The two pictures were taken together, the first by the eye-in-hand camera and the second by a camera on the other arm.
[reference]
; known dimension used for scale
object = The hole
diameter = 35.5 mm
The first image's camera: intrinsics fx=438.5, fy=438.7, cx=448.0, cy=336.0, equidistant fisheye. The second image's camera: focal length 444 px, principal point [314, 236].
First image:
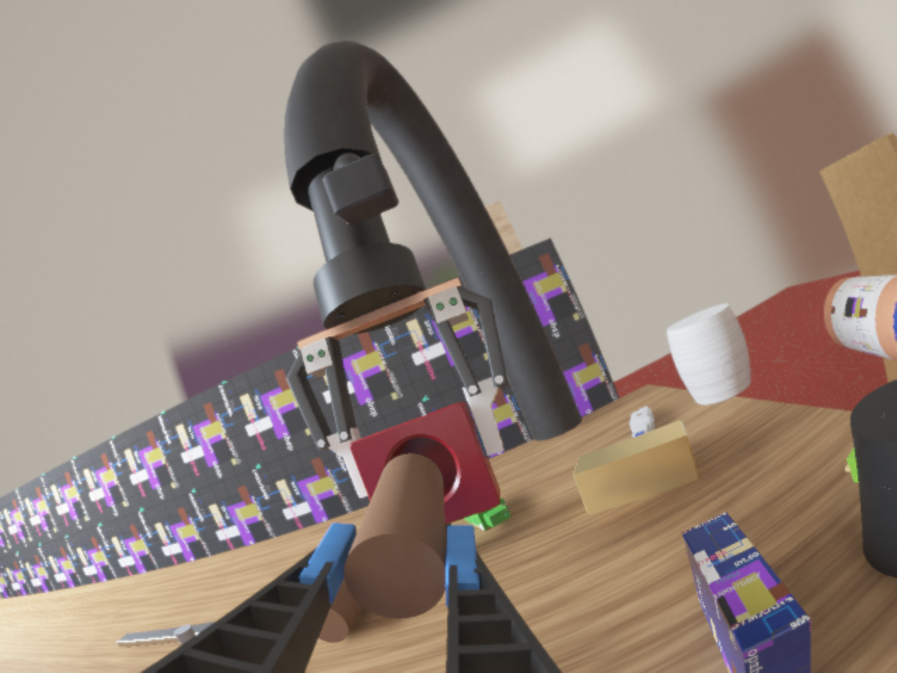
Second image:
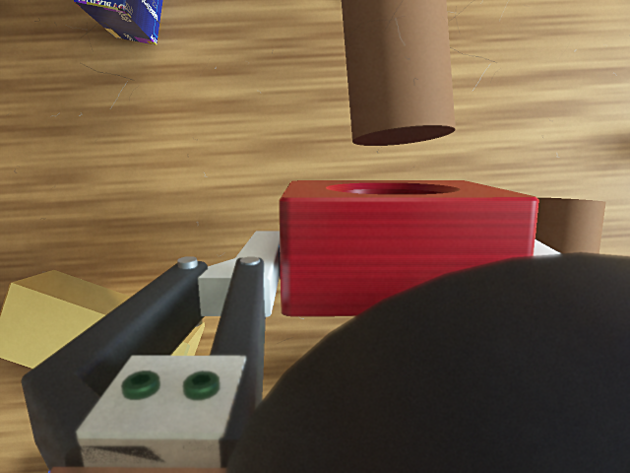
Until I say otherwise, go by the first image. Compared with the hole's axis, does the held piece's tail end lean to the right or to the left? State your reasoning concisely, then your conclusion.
Leading end at [411, 483]
50 mm back along its center line: [404, 526]
If it were straight, that would be at [385, 510]
The difference has a component of 17.6 px to the right
At about 2.64 px/mm, that's 17.6 / 2.64 = 6.7 mm
Its tail end leans asin(6.7 / 50) = 8° that way, so its leading end points to the left
=> Right
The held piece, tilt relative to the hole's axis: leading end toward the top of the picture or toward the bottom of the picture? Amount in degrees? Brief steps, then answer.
Leading end at [411, 483]
50 mm back along its center line: [404, 526]
If it were straight, that would be at [385, 510]
The difference has a component of 15.4 px toward the bottom of the picture
At about 2.53 px/mm, that's 15.4 / 2.53 = 6.1 mm
Its tail end leans asin(6.1 / 50) = 7° that way, so its leading end points toward the top of the picture
=> 7 deg up
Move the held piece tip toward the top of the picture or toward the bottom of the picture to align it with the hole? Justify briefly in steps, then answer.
Leading end at [411, 483], hole at [421, 471]
Gap along the axis ≈ 15.1 mm
Pushed straight in, it lands at [417, 477]
Its miss has a component of 6.0 px toward the bottom of the picture
Scale that way ≈ 1.89 px/mm
Offset = 6.0 / 1.89 = 3.2 mm
=> Up
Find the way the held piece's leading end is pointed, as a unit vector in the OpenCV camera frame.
[-0.02, 0.00, 1.00]
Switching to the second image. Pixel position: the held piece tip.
[402, 136]
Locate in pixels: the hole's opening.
[391, 187]
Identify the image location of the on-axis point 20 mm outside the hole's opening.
[393, 119]
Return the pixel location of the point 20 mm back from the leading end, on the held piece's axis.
[397, 69]
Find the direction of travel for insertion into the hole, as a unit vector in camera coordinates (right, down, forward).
[0.00, 0.98, 0.20]
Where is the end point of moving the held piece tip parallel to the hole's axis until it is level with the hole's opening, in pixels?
[400, 187]
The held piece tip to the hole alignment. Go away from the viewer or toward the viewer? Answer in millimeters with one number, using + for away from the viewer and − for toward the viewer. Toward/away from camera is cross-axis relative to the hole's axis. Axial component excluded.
-2.7
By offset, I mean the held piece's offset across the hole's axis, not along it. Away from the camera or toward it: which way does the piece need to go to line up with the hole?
toward
